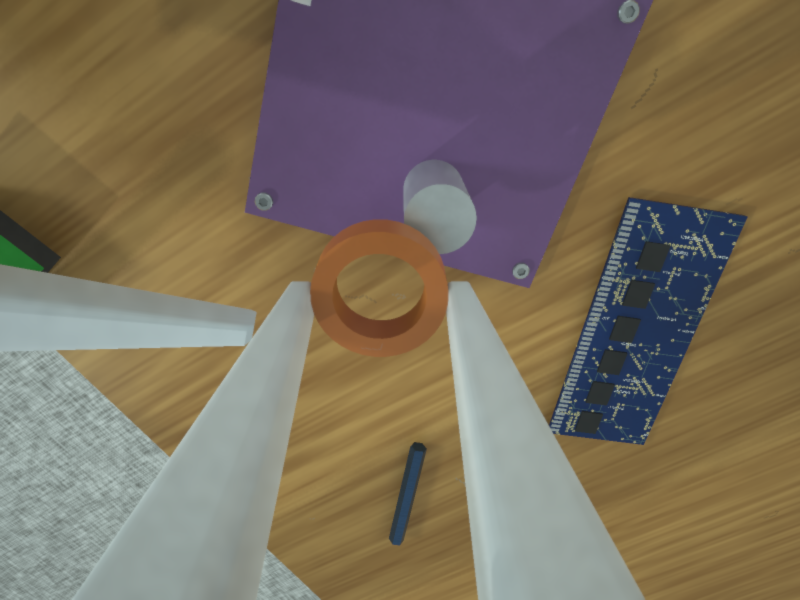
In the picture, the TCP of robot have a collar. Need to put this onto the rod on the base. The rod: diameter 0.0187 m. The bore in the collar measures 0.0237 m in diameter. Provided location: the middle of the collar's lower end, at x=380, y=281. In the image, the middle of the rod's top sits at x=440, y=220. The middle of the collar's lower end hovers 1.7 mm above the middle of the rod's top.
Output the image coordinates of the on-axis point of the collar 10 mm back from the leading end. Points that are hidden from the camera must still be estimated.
x=379, y=297
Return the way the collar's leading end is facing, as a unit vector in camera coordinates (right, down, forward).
[0.00, -0.44, 0.90]
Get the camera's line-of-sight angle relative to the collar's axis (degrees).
24°
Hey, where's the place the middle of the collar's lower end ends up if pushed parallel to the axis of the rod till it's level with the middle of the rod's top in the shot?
x=381, y=278
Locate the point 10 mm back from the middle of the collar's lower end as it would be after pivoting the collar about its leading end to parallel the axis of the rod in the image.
x=379, y=297
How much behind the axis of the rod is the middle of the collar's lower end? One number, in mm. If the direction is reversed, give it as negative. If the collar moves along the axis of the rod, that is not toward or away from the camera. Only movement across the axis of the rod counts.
15.6
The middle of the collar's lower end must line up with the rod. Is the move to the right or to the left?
Right
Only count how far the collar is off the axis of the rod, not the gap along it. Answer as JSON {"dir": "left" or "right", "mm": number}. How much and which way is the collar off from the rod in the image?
{"dir": "left", "mm": 16.4}
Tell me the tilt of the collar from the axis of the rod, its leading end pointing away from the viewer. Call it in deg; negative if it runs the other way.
0
